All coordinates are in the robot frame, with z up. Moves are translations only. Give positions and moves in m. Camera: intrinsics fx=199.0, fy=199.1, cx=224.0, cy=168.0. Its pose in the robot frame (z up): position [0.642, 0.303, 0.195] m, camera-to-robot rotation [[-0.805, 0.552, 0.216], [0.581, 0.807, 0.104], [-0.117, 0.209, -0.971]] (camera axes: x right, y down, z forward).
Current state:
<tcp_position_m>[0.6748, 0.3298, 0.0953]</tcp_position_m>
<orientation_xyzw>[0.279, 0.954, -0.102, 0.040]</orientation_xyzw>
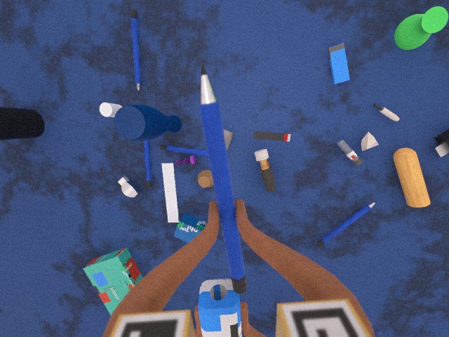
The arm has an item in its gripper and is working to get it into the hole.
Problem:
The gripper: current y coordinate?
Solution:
0.3298
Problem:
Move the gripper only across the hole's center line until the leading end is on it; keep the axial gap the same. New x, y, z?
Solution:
[0.6858, 0.3231, 0.0977]
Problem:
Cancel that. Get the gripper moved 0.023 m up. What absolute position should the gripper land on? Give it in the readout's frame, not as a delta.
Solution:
[0.6748, 0.3298, 0.1183]
